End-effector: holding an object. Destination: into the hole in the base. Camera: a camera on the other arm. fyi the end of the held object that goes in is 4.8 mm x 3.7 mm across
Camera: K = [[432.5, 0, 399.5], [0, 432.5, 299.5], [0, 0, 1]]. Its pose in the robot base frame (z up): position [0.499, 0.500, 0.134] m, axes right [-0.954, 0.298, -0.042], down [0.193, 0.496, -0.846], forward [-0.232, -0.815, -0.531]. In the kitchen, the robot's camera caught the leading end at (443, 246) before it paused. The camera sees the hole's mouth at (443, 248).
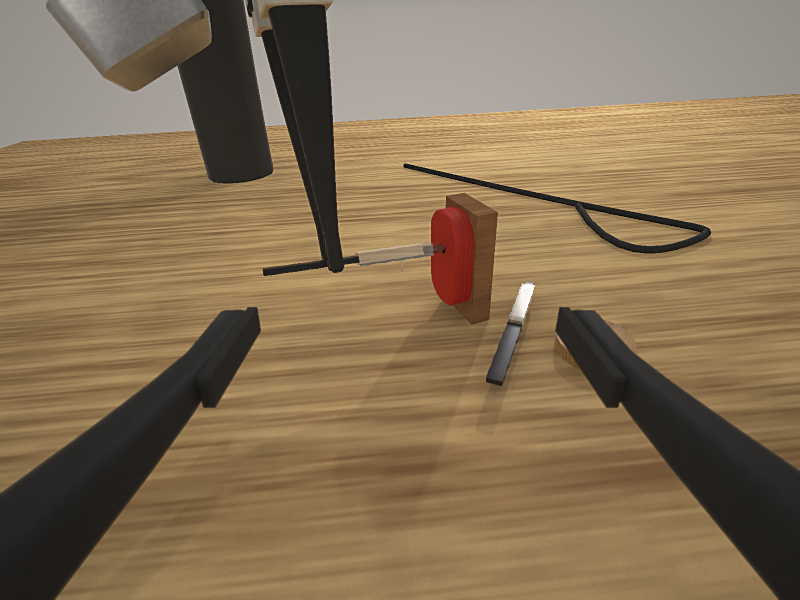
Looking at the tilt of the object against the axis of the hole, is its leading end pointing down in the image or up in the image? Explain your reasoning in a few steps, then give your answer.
Leading end at (443, 246)
50 mm back along its center line: (345, 260)
If it were straight, that would be at (346, 267)
The difference has a component of 7.2 px up in the image
At about 2.16 px/mm, that's 7.2 / 2.16 = 3.3 mm
Its back end leans asin(3.3 / 50) = 4° that way, so its leading end points down in the image
Answer: Down

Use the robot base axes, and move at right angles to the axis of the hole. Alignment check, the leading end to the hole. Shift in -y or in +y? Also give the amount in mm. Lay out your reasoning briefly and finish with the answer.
Move down in the image ≈ 0.6 mm, along [-0.03, 0.47, -0.88]
Move away from the camera ≈ 1.2 mm, along [0.06, -0.88, -0.47]
y: 0.6 × 0.47 + 1.2 × -0.88 = -0.8 mm
Answer: -y, 0.8 mm

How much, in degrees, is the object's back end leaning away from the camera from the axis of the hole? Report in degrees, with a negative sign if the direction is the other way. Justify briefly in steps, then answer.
If it were straight, the object would be seen about 66° from end-on
It's seen about 67° from end-on
Its back end leans 67 - 66 = 1° away from the camera, so its leading end points toward the camera
Answer: 1

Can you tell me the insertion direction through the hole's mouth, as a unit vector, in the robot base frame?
[-1.00, -0.07, 0.00]

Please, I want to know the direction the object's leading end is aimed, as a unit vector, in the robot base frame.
[-1.00, -0.03, -0.05]

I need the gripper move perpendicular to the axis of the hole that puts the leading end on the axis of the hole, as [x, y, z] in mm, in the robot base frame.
[0.1, -0.7, -1.1]

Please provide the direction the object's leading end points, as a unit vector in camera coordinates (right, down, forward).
[0.94, -0.16, 0.29]

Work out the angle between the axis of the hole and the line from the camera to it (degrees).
66°

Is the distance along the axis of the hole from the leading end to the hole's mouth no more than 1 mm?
Yes

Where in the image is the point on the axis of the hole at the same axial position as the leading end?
(442, 248)

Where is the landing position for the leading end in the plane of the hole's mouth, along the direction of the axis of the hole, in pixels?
(443, 246)
